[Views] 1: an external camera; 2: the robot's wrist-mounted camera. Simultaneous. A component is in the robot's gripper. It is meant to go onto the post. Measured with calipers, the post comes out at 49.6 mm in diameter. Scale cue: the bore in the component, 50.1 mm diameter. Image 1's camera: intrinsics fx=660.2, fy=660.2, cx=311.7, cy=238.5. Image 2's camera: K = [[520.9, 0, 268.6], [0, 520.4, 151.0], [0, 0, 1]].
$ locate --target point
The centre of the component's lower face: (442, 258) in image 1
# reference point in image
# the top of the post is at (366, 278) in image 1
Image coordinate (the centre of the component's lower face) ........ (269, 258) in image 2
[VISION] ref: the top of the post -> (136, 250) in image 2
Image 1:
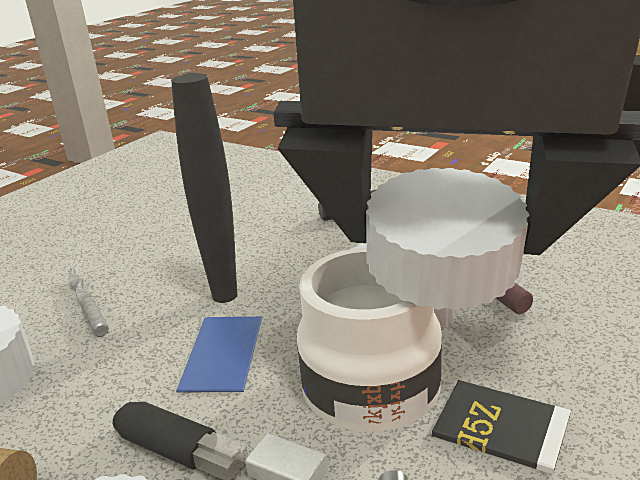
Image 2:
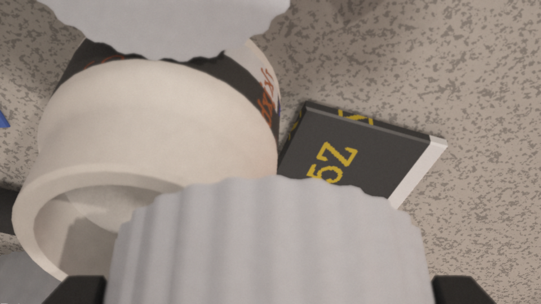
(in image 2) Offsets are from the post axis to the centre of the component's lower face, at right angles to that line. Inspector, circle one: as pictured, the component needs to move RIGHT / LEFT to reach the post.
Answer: Left
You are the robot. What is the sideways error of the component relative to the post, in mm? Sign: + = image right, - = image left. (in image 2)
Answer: +25.5 mm
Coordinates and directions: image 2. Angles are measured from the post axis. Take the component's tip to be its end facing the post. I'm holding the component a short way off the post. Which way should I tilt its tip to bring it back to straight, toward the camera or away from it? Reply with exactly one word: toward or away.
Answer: away
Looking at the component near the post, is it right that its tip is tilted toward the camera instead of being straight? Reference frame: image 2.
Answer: Yes
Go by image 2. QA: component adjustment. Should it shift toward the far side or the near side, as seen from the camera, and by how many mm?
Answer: Far side, 12.2 mm
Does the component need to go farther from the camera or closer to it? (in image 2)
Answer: Farther from the camera, by 12.2 mm.
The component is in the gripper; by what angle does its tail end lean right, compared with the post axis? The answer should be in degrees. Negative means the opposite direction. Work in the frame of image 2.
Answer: 4
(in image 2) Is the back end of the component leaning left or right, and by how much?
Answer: Right, 4°
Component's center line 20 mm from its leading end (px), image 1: (445, 213)
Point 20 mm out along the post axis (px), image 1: (363, 230)
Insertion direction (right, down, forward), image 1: [0.08, 0.88, 0.46]
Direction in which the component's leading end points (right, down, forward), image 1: [0.06, 0.80, 0.59]
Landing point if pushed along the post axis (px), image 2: (270, 234)
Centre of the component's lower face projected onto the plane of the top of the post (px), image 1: (441, 271)
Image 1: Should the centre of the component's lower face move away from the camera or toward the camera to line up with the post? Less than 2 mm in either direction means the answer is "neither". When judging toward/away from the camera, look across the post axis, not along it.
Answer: Toward
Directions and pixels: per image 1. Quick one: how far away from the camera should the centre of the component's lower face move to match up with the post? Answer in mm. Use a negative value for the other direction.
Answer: -5.0
